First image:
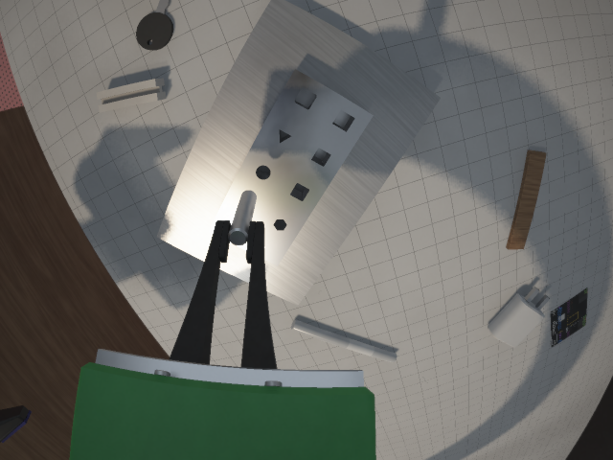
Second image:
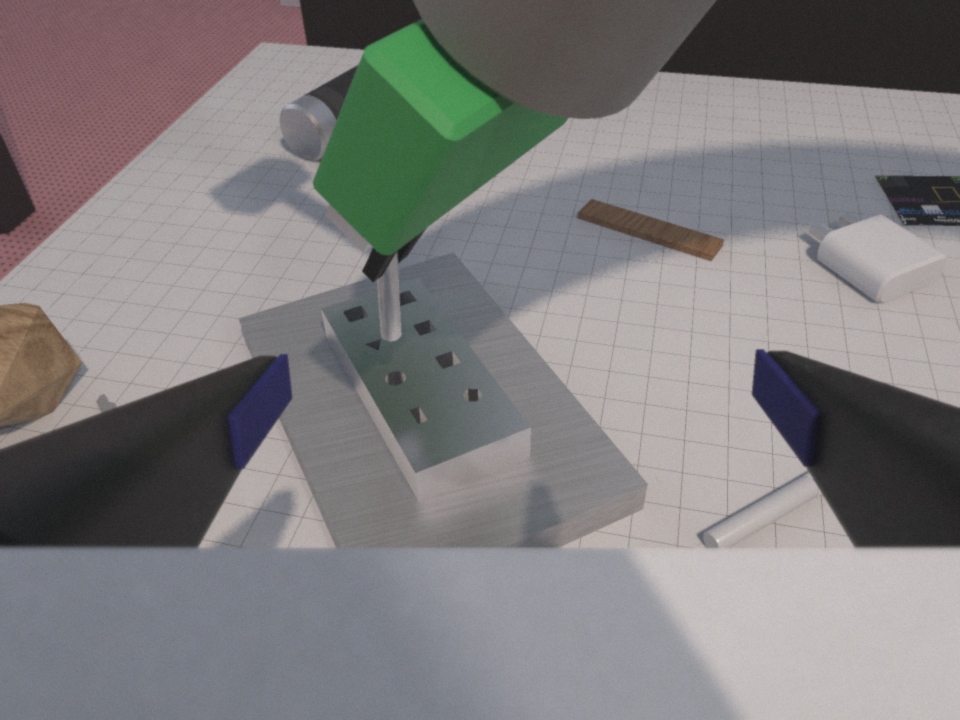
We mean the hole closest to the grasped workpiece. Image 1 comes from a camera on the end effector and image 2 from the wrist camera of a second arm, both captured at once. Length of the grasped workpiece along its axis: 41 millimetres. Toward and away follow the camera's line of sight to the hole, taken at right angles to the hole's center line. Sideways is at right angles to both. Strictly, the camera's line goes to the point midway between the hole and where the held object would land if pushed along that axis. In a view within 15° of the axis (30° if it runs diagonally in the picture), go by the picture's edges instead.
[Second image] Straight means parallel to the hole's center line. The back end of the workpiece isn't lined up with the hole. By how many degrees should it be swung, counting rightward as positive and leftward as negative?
-3°
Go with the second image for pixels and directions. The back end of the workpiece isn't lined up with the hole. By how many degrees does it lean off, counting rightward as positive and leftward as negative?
+3°
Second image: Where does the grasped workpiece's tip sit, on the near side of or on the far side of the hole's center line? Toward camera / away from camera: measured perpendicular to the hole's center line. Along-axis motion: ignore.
Near side
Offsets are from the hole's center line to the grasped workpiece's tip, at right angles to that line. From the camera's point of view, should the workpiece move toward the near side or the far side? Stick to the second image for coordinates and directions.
Toward the far side.
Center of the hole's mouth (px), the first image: (263, 172)
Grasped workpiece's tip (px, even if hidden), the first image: (249, 196)
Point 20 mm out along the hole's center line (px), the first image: (258, 183)
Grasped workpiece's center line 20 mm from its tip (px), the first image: (244, 214)
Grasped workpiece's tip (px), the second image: (391, 336)
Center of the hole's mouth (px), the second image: (395, 378)
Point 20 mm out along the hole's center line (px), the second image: (390, 341)
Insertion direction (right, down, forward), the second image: [0.02, 0.74, 0.68]
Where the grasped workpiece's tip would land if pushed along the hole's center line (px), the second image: (397, 387)
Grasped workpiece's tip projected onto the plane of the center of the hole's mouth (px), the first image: (256, 179)
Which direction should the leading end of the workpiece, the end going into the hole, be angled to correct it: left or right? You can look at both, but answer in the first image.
right
